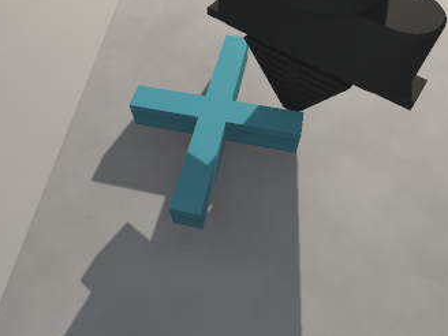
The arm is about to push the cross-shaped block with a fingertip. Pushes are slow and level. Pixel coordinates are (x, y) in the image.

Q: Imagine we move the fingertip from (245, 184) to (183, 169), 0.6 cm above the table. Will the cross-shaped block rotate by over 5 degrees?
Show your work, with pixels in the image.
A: In the image, it goes mostly left.
The center of mass is at (215, 118). Projected to the push's height, it's at (216, 122).
The push's line passes below the center of mass.
Pushing left, below the center of mass, turns it clockwise.
Answer: Yes
